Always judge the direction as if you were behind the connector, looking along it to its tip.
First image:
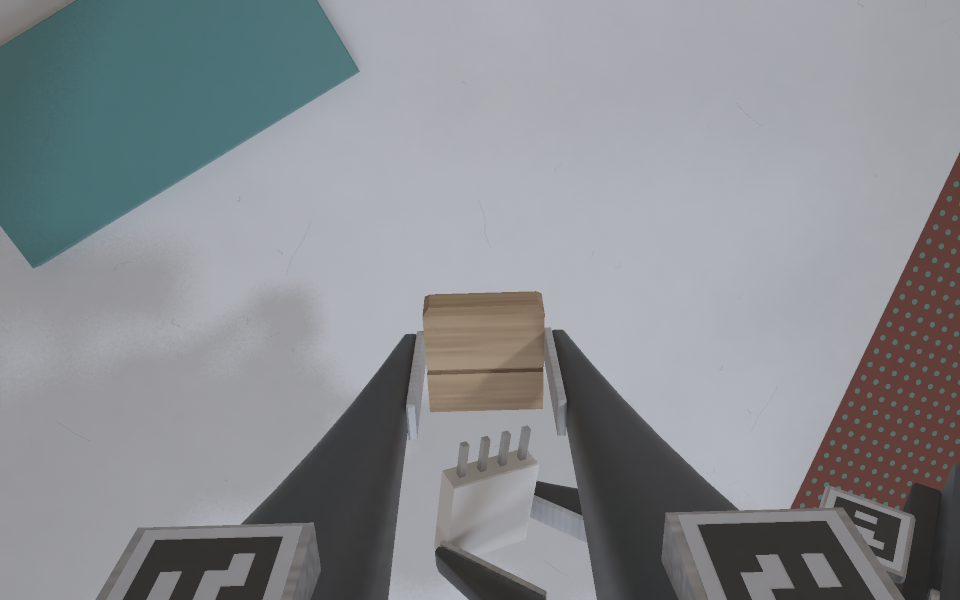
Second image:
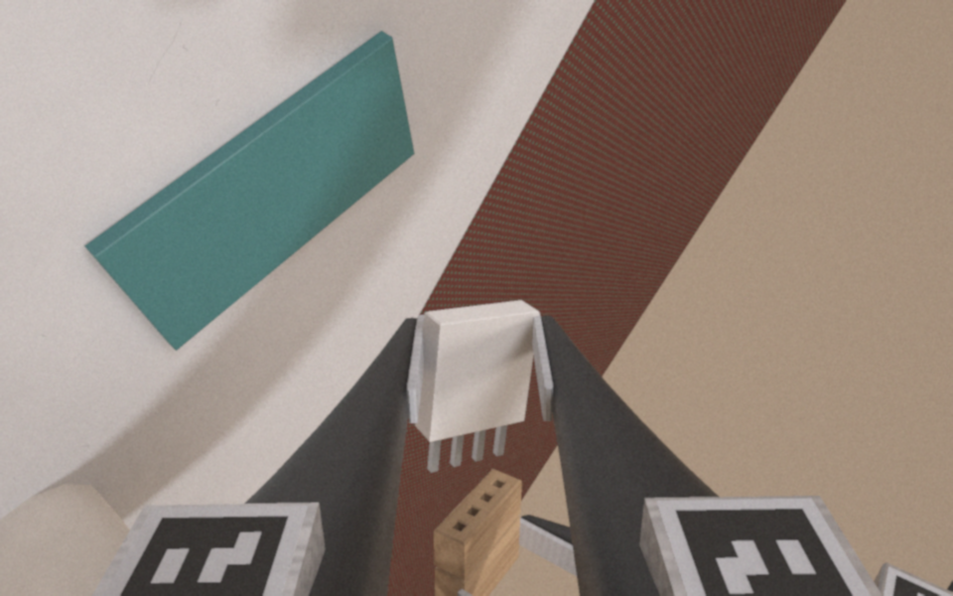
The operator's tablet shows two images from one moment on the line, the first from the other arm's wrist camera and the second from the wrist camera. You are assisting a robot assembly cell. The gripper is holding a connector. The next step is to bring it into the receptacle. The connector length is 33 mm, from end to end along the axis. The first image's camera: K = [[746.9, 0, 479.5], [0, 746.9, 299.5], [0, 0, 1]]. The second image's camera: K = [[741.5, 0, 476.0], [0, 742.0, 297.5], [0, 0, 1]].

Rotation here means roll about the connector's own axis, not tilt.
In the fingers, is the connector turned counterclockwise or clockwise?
counterclockwise

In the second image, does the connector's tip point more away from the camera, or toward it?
away

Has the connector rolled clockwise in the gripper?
no
